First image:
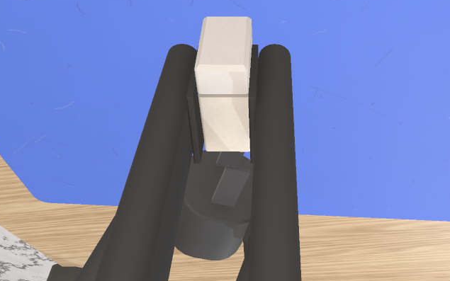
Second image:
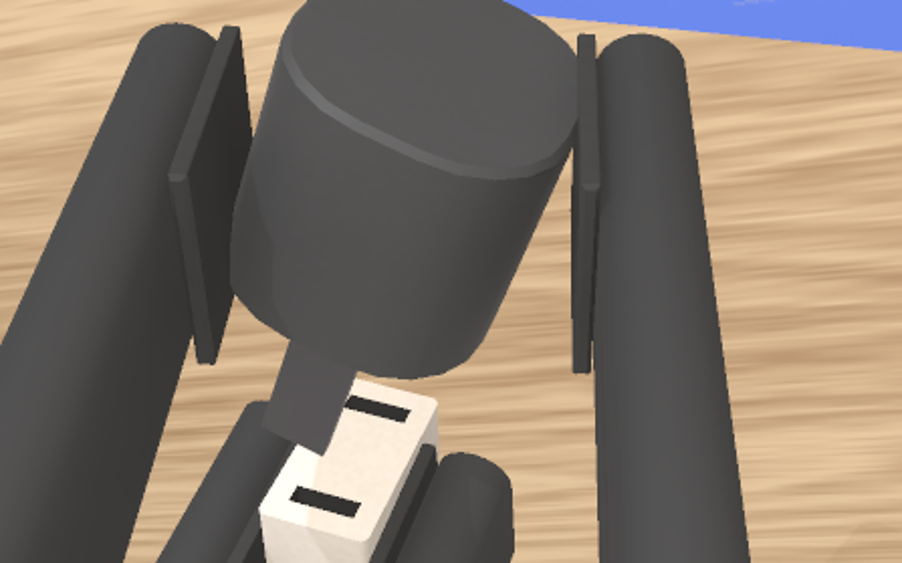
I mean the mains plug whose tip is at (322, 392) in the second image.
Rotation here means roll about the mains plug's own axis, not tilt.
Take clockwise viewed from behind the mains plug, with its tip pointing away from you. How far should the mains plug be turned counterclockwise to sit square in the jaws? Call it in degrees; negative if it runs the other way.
17
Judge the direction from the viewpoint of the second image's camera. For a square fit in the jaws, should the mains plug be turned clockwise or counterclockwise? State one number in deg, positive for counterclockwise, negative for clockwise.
17
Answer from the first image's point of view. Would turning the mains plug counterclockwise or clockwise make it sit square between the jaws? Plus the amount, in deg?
Clockwise, 17°
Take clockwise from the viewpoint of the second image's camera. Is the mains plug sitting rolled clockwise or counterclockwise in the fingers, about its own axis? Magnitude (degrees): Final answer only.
Clockwise, 17°
